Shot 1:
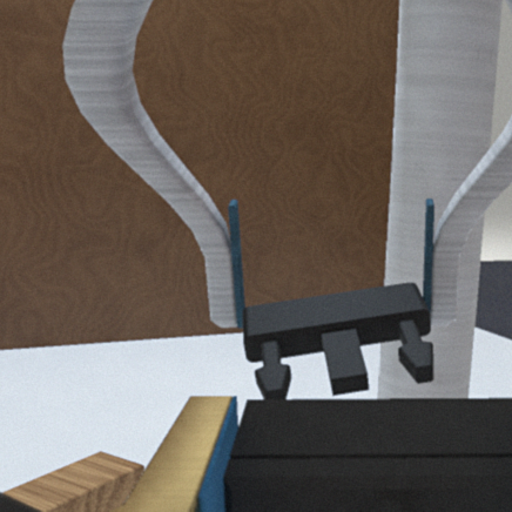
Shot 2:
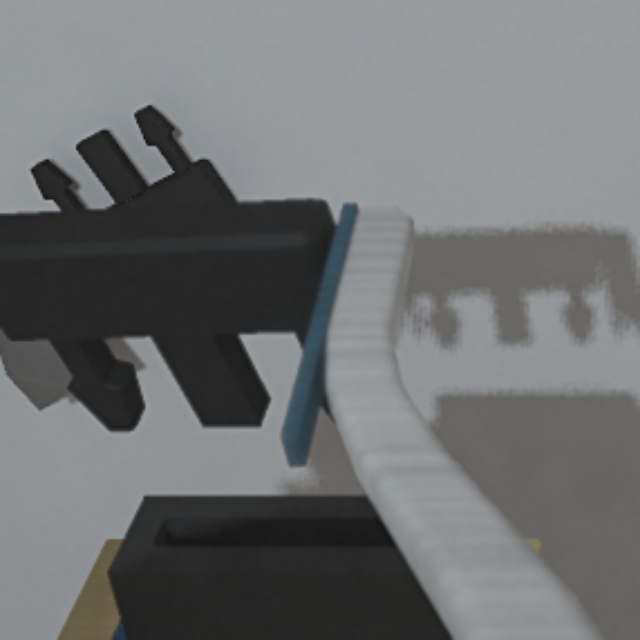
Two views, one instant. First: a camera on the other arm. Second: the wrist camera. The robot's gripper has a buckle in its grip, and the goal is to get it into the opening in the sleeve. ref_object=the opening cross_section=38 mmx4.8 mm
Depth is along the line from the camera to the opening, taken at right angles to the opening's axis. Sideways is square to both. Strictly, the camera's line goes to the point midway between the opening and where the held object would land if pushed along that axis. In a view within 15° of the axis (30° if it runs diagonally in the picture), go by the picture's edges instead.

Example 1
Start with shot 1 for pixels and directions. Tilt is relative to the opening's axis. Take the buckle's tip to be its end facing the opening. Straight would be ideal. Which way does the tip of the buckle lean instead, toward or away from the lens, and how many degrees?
Away from the lens, 11°
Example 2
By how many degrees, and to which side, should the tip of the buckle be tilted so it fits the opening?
8° to the left
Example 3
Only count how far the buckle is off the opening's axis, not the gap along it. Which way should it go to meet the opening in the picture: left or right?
Right
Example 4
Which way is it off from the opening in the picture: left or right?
Left
